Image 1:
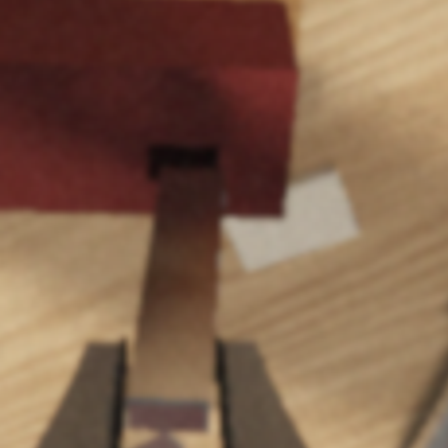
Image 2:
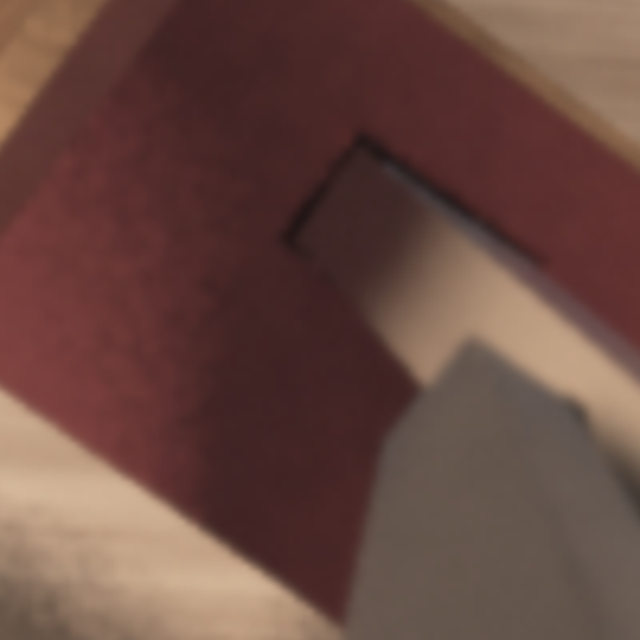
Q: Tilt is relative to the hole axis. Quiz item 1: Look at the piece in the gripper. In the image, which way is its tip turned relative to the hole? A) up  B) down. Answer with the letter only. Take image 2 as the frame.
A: A
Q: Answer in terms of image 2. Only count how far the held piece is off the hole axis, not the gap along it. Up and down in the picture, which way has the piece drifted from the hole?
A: Up
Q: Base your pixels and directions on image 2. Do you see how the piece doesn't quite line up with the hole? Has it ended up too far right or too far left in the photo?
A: It's ended up too far left.
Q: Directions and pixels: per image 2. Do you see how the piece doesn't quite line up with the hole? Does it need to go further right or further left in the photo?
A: It needs to go further right.
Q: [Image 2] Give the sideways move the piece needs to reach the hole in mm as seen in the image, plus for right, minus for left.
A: +1.1 mm
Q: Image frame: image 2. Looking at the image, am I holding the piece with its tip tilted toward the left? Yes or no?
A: Yes
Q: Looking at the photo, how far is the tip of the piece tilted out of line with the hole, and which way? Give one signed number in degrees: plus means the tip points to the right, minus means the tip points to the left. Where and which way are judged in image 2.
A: -2°
